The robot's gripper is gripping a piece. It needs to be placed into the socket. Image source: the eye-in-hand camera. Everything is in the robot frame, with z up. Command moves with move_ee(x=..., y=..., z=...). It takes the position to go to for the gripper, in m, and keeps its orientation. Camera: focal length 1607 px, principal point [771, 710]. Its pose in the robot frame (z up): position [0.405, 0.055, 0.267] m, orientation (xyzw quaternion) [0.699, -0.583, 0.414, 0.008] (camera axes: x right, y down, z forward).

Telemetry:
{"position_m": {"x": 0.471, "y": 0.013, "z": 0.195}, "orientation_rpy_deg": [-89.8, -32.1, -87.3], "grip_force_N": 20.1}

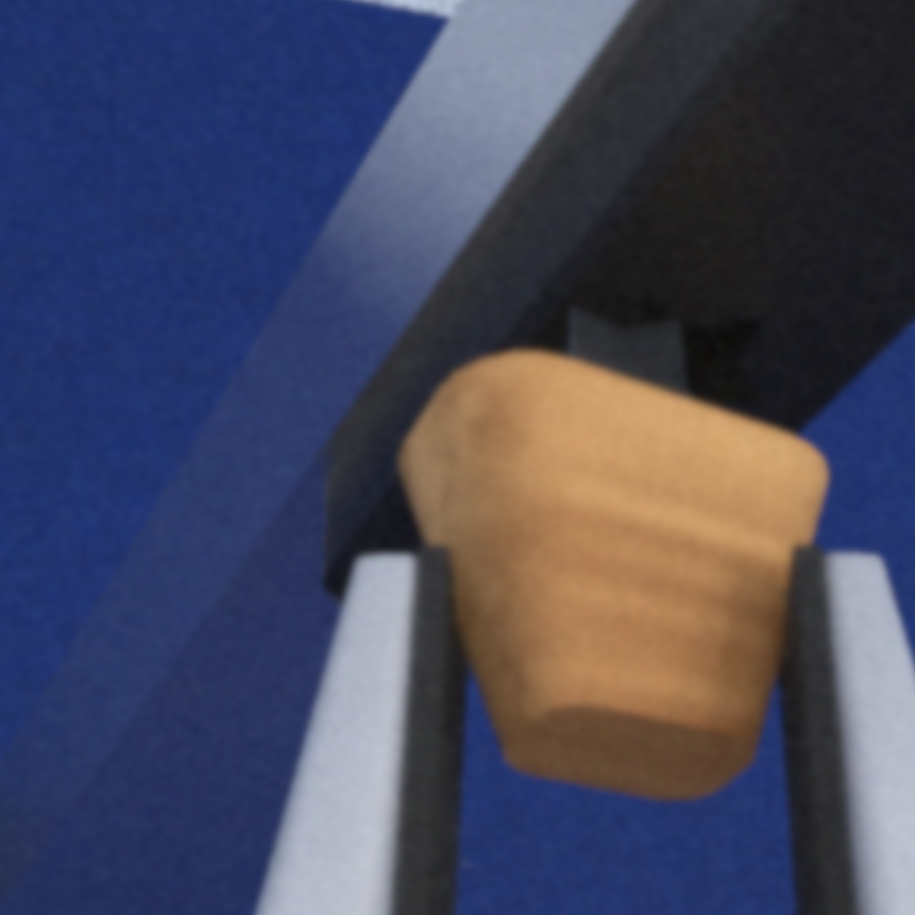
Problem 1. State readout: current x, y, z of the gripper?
{"x": 0.471, "y": 0.013, "z": 0.195}
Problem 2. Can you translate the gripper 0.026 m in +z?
move_ee(x=0.471, y=0.013, z=0.221)
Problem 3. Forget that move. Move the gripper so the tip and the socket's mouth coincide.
move_ee(x=0.473, y=0.008, z=0.196)
